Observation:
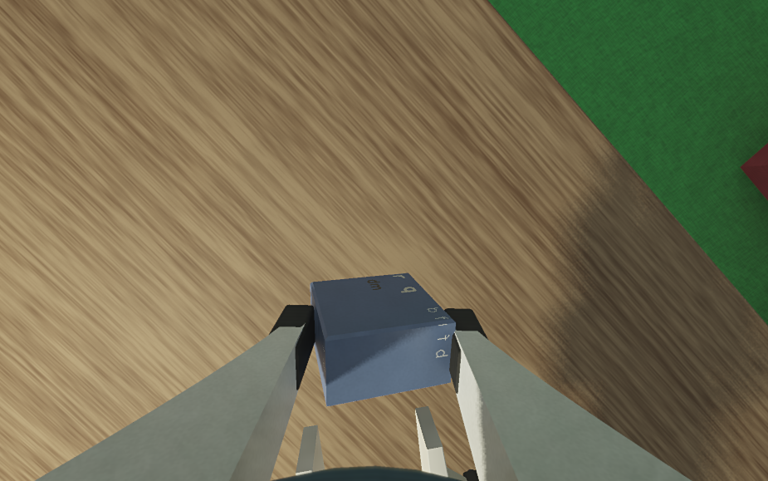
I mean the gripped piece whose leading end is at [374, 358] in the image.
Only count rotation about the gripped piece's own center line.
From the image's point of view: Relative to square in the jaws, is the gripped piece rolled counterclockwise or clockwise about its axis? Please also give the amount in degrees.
Counterclockwise, 16.9 degrees

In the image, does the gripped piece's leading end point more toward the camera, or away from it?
Away
